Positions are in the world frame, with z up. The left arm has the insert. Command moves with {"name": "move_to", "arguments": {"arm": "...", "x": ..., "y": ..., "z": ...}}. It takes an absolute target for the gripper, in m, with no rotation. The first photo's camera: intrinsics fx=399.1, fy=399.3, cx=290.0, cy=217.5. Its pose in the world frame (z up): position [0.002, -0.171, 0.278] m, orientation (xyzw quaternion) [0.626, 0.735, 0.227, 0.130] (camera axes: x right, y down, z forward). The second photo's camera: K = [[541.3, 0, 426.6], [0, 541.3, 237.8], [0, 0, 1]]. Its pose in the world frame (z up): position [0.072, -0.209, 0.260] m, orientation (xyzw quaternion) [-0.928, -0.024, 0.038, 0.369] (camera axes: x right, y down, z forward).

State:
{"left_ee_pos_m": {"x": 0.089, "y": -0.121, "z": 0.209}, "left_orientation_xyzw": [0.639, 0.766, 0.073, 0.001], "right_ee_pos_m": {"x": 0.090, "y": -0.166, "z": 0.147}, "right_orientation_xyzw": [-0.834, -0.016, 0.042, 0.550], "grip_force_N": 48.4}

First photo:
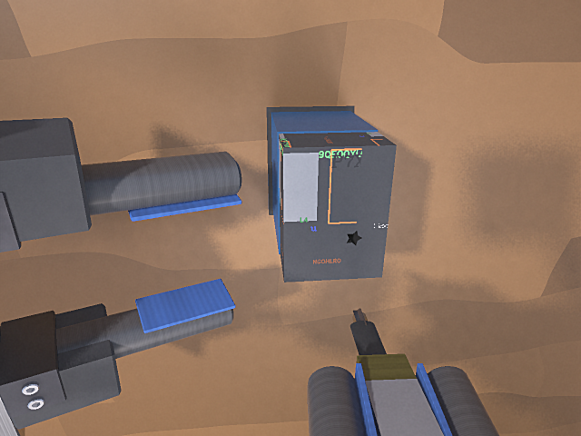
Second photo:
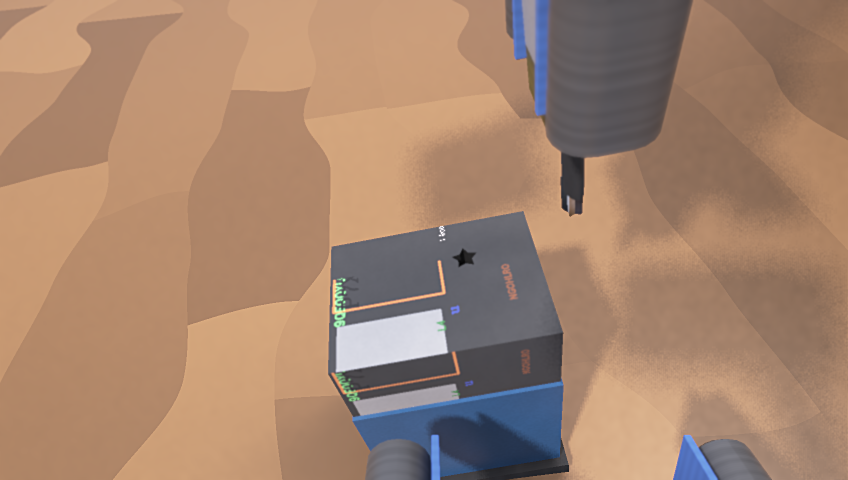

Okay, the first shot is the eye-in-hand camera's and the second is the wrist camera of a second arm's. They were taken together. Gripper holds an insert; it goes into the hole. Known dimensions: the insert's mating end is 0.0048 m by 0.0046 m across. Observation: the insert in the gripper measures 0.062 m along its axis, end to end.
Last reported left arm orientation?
[0.639, 0.766, 0.073, 0.001]
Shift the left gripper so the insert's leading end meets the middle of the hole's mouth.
{"name": "move_to", "arguments": {"arm": "left", "x": 0.065, "y": -0.127, "z": 0.198}}
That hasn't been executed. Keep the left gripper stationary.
{"name": "move_to", "arguments": {"arm": "left", "x": 0.089, "y": -0.121, "z": 0.209}}
